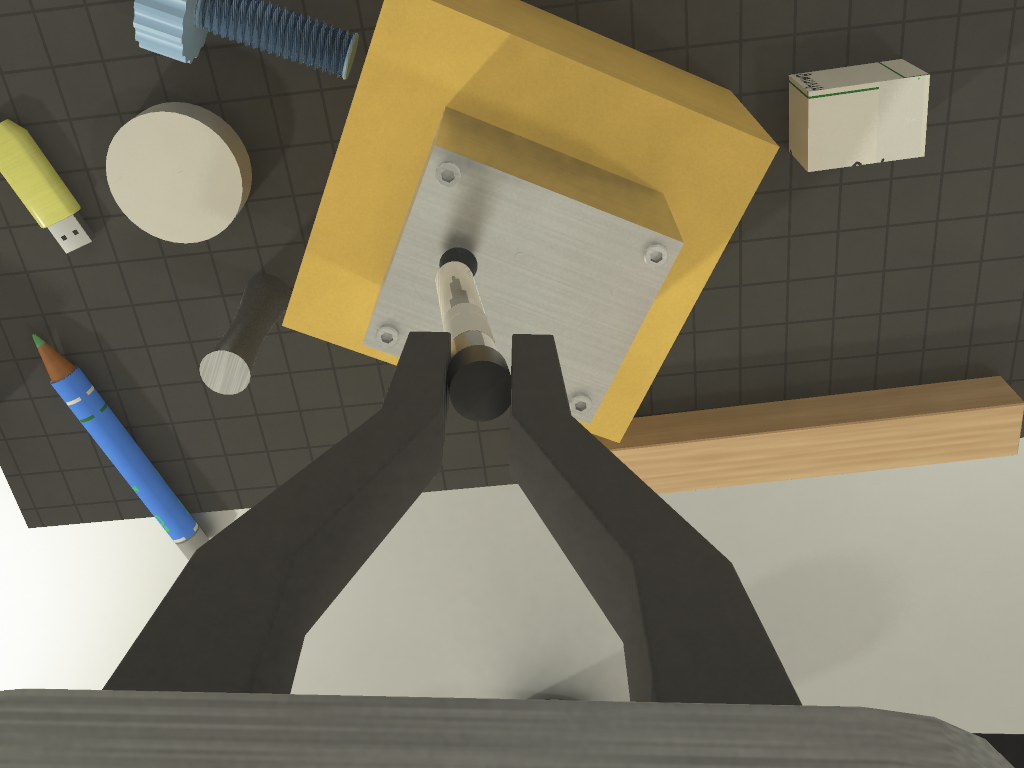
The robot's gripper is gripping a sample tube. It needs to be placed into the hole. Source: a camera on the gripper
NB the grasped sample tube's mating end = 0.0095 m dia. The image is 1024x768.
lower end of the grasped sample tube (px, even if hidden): (454, 279)
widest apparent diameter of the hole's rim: 39 px
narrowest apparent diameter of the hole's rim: 36 px
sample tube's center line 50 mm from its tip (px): (469, 339)
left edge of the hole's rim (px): (439, 262)
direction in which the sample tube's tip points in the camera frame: [-0.12, -0.35, 0.93]
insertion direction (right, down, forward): [0.01, -0.49, 0.87]
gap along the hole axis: 10.4 mm
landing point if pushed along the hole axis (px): (456, 263)
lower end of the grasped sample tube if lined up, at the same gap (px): (456, 281)
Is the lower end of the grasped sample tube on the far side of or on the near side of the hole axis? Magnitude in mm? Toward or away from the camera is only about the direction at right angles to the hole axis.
near side, 0.5 mm
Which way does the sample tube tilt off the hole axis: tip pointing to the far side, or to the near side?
far side
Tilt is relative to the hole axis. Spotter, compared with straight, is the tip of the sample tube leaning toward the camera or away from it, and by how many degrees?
Away from the camera, 10°
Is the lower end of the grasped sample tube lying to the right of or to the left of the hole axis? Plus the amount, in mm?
left, 0.6 mm
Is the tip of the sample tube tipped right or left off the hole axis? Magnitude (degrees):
left, 6°
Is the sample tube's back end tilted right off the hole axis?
yes
